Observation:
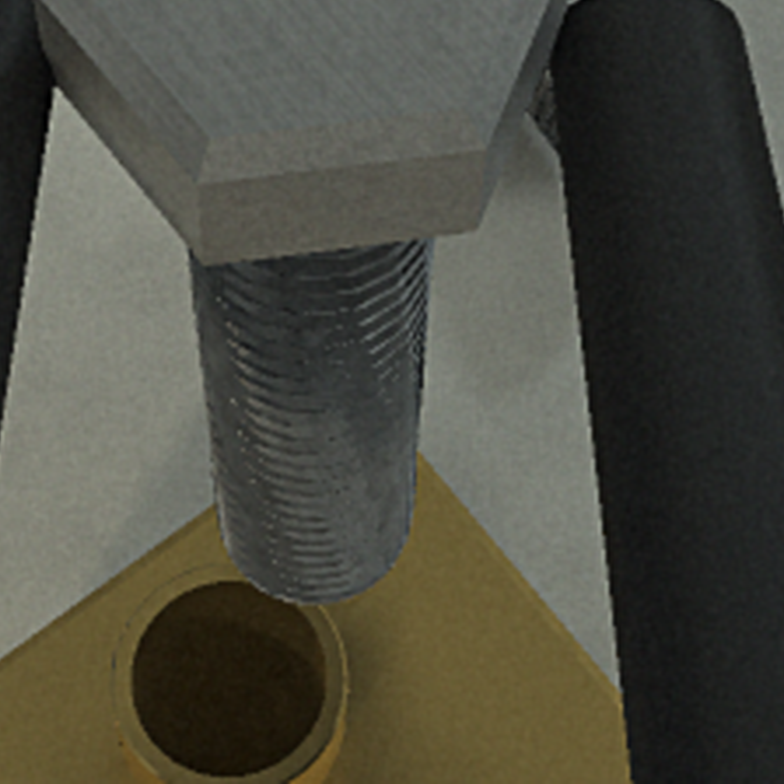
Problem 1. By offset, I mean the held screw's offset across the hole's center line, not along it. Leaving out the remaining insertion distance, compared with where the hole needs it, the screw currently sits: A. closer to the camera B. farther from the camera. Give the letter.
B
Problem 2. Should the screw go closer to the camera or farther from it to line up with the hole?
Closer
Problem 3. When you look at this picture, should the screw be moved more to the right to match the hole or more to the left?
left
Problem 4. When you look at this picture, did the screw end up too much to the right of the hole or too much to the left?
right
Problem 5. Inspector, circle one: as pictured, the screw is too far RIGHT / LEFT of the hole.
Right
